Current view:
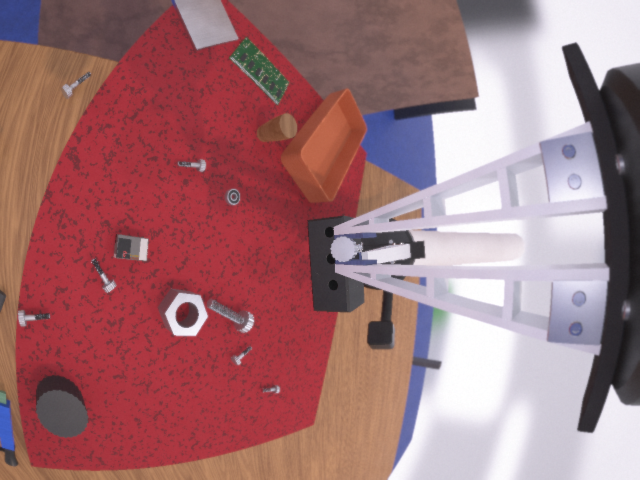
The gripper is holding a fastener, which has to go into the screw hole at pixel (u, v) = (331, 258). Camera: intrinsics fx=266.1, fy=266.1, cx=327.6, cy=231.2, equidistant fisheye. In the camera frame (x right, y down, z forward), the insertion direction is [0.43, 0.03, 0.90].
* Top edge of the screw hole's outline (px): (330, 253)
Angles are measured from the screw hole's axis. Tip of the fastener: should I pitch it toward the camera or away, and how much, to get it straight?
Toward, 3°
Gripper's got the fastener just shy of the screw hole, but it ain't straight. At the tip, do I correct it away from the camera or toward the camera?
Toward
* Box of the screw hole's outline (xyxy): [326, 253, 335, 263]
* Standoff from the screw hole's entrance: 2.8 mm
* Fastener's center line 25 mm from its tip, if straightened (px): (341, 249)
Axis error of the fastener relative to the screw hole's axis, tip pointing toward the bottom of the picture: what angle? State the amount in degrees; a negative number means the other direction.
0
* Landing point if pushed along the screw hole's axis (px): (360, 248)
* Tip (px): (358, 248)
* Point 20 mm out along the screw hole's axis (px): (315, 261)
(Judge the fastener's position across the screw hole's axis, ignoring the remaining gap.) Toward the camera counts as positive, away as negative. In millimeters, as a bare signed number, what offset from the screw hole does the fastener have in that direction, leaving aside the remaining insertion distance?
19.0
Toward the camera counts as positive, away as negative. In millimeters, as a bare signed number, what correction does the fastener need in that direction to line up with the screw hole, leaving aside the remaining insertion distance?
-19.0
